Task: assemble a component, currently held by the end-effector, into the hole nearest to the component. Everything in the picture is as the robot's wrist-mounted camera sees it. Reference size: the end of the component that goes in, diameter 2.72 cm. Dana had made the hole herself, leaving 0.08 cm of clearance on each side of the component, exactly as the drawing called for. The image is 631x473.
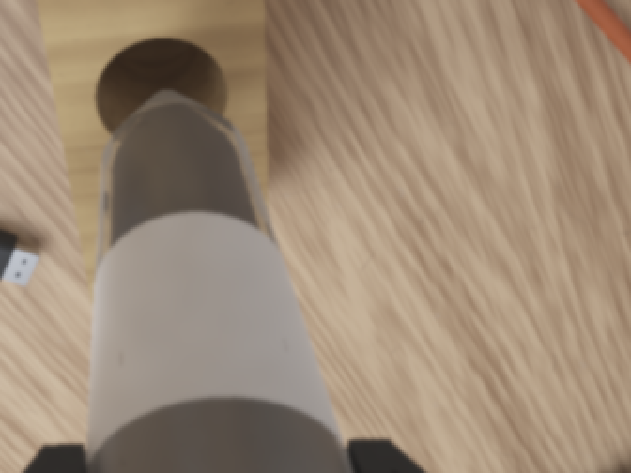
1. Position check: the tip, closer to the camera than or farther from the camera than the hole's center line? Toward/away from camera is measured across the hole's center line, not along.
farther
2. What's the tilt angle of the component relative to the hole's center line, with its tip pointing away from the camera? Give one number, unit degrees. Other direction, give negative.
0
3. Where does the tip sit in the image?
(166, 103)
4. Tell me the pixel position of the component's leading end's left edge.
(151, 105)
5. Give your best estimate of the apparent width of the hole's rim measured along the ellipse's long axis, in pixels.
133 px
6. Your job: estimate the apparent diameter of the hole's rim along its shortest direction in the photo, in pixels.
116 px
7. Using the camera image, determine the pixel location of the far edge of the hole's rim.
(168, 153)
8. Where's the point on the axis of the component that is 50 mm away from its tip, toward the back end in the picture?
(188, 269)
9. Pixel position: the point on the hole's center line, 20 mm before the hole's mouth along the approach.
(167, 149)
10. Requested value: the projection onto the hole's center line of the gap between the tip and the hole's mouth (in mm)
0.1 mm
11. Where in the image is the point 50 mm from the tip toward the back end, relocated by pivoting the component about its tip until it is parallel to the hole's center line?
(188, 269)
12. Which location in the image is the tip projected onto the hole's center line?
(161, 98)
